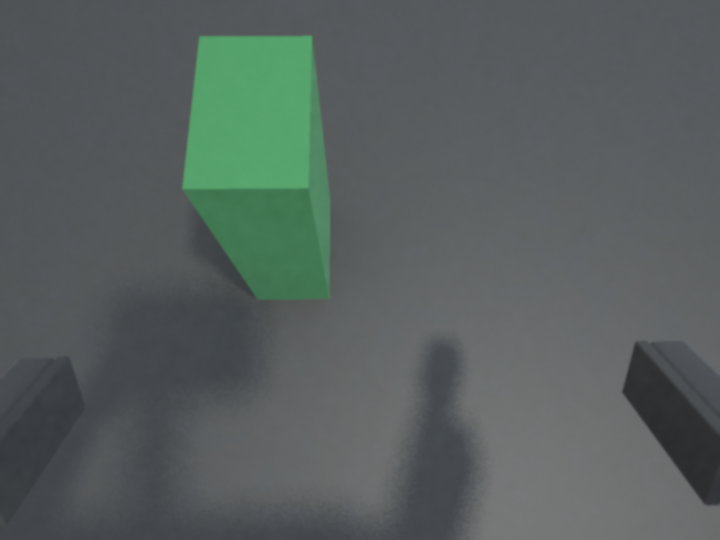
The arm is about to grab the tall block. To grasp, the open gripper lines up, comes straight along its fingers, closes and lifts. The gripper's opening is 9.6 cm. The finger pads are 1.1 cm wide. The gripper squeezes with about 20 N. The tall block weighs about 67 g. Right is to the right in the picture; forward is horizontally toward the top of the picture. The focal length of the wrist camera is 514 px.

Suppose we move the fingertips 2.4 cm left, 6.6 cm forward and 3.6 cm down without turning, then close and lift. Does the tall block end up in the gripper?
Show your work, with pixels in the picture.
Open fingertips: [100, 157] and [441, 150]
Their height above the table: 4.5 cm
Way in: clear.
The fingers overlap it by 4.7 cm from their tips.
Width at the pads: 2.4 cm
Once gripped, the pads press on it head-on.
Weight: about 67 g
Center of mass: [278, 197]
The pads can hold that.
Answer: Yes.
